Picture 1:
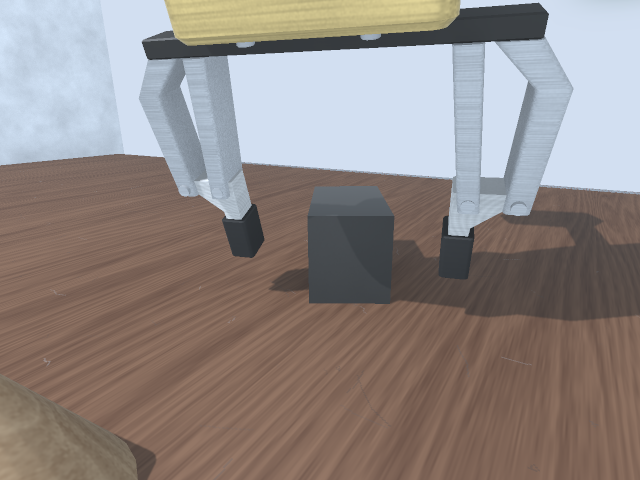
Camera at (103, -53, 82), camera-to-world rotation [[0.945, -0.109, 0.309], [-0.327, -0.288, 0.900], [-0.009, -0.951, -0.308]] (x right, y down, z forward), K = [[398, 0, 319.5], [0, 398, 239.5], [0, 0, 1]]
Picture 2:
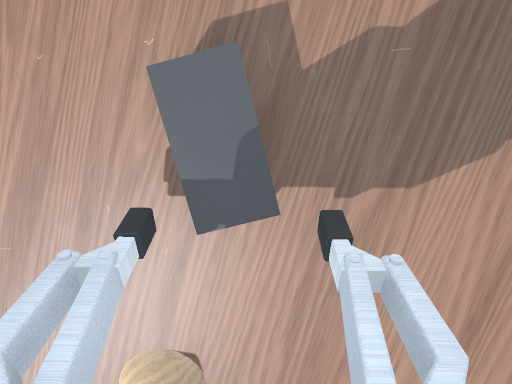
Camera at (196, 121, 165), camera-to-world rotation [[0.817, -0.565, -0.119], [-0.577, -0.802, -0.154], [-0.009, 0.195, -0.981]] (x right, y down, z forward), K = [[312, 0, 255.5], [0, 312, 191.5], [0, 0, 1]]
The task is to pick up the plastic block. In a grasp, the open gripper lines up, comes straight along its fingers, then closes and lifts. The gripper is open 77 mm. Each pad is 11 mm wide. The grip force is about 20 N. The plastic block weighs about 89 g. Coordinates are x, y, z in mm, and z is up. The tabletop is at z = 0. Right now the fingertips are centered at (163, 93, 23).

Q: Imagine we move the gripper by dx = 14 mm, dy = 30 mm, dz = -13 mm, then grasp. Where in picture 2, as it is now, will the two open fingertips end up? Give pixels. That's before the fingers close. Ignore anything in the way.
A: (147, 147) and (304, 148)

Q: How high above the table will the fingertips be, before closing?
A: 10 mm

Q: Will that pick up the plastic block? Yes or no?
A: Yes
